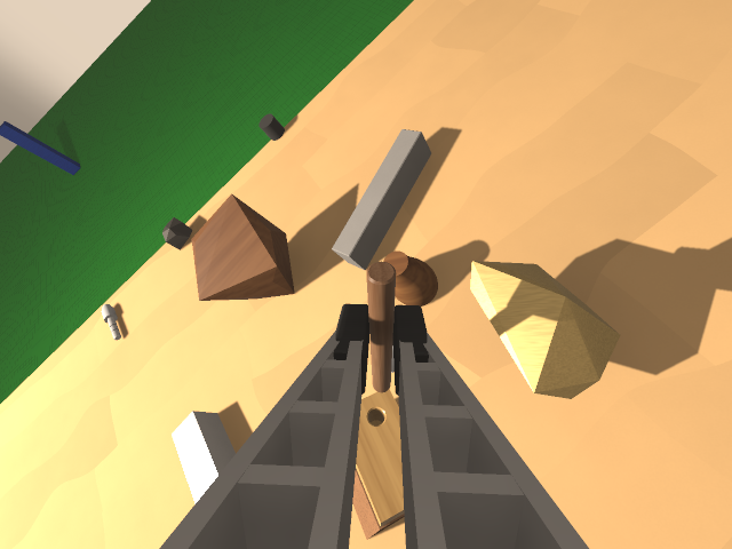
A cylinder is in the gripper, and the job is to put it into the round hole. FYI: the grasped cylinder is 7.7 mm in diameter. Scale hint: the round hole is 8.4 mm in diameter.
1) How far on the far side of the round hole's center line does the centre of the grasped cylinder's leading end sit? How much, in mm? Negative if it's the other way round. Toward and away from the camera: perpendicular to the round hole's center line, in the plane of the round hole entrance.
+2
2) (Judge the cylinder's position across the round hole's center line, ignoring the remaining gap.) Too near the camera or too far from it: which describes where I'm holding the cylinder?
Too far from it.
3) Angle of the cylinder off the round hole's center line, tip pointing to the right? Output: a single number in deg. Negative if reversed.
+1
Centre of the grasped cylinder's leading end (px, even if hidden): (381, 384)
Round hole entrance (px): (376, 416)
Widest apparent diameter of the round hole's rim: 17 px
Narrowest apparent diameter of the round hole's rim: 17 px
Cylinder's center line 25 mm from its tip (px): (381, 358)
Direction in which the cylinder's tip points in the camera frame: [0.03, 0.61, 0.79]
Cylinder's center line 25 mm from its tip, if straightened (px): (382, 358)
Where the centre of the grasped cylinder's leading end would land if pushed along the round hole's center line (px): (380, 413)
